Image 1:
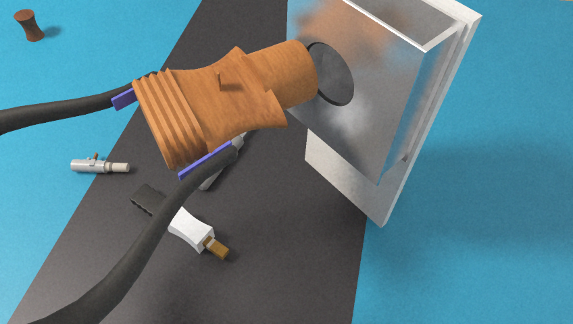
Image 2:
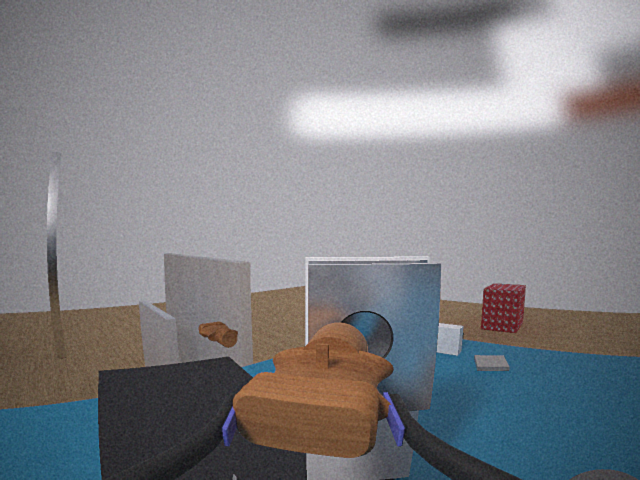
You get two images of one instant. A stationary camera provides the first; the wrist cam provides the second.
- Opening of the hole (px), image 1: (327, 75)
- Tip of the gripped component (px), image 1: (302, 69)
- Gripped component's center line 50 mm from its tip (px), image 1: (208, 103)
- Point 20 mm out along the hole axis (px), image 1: (297, 94)
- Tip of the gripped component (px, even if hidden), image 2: (339, 349)
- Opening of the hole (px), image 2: (363, 340)
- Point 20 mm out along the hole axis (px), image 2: (369, 352)
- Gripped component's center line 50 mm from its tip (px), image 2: (319, 390)
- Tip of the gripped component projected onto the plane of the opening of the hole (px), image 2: (339, 346)
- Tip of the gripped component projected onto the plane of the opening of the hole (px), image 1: (308, 66)
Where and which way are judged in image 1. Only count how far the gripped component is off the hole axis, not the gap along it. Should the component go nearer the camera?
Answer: Yes
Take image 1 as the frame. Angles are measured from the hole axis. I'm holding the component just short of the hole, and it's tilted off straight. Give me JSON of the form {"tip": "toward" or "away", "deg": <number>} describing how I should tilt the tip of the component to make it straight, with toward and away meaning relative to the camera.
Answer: {"tip": "away", "deg": 9}
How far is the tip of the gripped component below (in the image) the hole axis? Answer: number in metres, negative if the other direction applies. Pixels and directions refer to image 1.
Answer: -0.0088
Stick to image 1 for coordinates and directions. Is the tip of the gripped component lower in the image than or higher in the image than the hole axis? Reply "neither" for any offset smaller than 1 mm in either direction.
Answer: Higher
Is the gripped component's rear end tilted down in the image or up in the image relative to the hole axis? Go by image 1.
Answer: Up
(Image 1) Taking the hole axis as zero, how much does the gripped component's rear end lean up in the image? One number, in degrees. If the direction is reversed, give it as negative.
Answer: 10
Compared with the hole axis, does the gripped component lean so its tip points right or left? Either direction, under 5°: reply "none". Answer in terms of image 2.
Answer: Right
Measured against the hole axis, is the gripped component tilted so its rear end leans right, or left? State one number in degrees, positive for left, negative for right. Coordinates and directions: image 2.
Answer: 13
